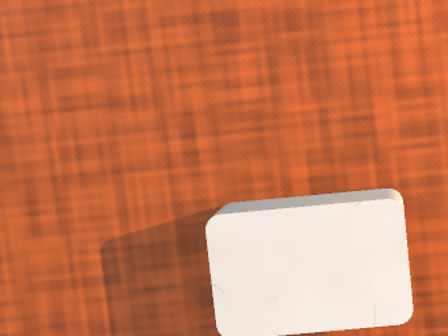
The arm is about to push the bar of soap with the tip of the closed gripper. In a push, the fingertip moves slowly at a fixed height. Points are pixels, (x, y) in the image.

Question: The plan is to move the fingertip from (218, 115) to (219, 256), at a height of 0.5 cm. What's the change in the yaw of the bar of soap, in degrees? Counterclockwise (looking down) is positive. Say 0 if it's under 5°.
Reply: 36
